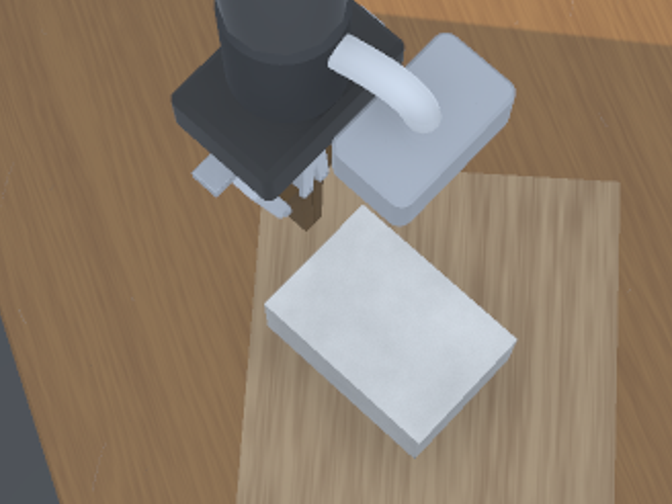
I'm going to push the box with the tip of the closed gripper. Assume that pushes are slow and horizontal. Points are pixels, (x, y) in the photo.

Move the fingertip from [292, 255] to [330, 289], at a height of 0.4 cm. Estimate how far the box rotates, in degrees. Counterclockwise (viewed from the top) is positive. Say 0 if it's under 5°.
0
